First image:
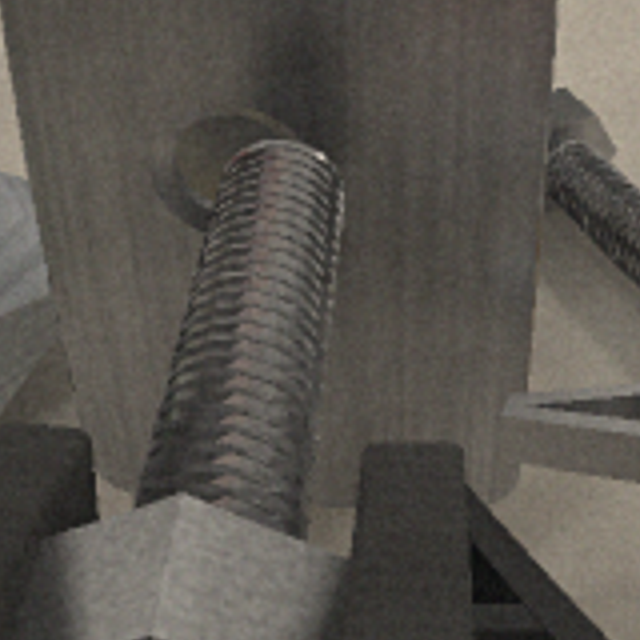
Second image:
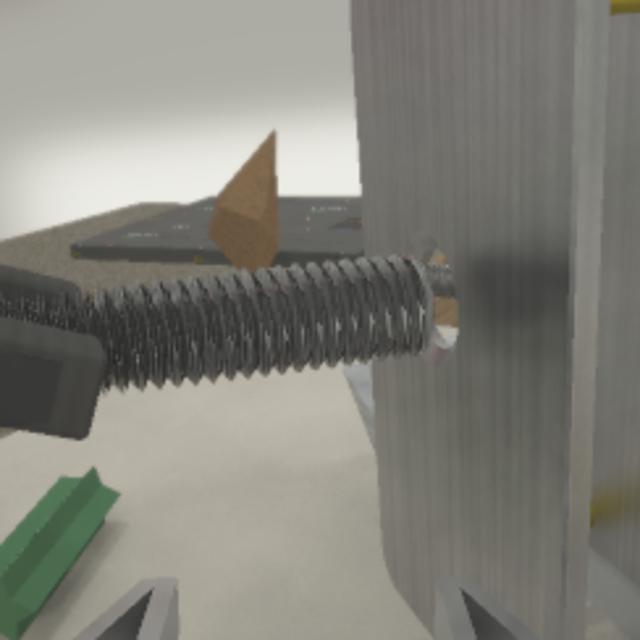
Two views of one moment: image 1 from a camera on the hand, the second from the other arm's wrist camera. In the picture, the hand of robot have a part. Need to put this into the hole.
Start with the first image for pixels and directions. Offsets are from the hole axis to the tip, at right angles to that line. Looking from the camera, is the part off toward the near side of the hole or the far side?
Near side

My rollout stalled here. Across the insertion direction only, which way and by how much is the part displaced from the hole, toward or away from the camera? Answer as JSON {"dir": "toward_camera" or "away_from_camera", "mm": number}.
{"dir": "toward_camera", "mm": 2.7}

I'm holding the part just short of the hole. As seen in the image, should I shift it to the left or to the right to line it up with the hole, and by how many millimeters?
To the left, 5.2 mm

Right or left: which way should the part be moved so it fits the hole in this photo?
left

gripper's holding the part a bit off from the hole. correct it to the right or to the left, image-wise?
to the left

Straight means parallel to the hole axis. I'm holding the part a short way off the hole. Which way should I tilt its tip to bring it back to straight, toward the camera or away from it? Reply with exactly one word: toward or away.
toward

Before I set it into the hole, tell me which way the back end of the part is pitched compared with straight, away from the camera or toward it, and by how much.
Toward the camera by 3°
